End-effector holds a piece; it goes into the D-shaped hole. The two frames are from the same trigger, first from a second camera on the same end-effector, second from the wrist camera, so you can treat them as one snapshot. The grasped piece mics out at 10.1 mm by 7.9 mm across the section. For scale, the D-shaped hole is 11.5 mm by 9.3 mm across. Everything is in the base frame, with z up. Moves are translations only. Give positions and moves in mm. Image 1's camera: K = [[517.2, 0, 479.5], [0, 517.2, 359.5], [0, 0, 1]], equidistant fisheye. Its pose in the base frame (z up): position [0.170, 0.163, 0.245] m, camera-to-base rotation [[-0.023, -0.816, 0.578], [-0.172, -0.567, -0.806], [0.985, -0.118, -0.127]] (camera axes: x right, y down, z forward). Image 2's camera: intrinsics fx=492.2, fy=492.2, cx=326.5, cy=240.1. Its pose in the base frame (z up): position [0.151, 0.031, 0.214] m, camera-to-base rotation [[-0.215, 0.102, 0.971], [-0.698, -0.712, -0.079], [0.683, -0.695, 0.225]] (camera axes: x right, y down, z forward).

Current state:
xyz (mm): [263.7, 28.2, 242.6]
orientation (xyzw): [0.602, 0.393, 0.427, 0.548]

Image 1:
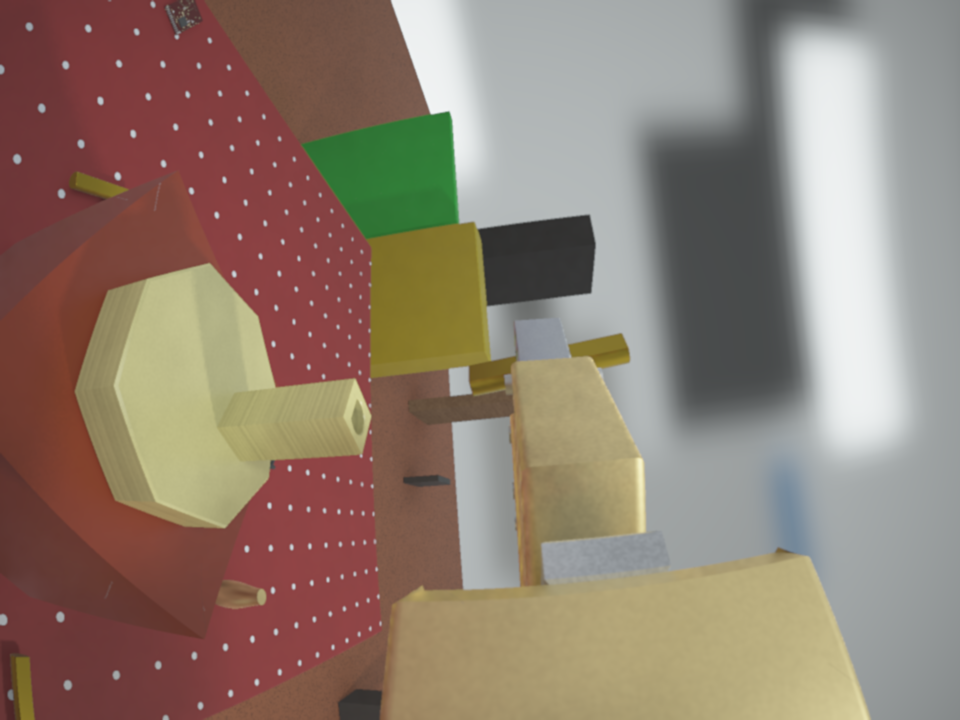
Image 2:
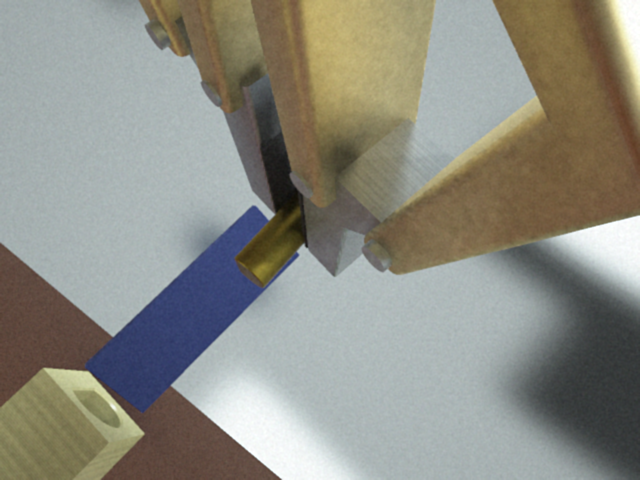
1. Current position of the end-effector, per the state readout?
[263.7, 28.2, 242.6]
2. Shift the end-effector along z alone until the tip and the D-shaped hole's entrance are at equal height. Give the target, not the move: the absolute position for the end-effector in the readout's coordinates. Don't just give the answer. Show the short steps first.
Now at [263.7, 28.2, 242.6]
Move by [0.0, 0.0, -35.6]
x: 263.7 + 0.0 = 263.7
y: 28.2 + 0.0 = 28.2
z: 242.6 - 35.6 = 207.0
Answer: [263.7, 28.2, 207.0]
